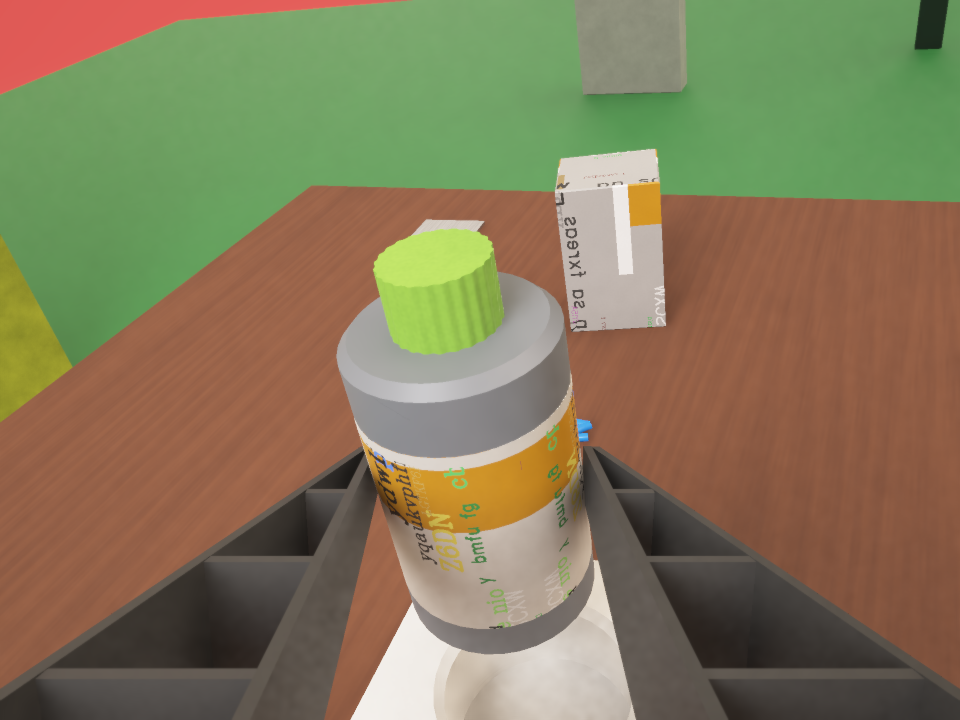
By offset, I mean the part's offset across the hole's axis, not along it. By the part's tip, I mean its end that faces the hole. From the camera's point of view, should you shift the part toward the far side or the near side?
The near side

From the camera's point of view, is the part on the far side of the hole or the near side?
The far side

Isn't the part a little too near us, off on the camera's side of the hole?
No

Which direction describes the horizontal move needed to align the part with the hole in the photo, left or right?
Right

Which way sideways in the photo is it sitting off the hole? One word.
left

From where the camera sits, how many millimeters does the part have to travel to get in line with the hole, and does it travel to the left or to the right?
2.2 mm, to the right
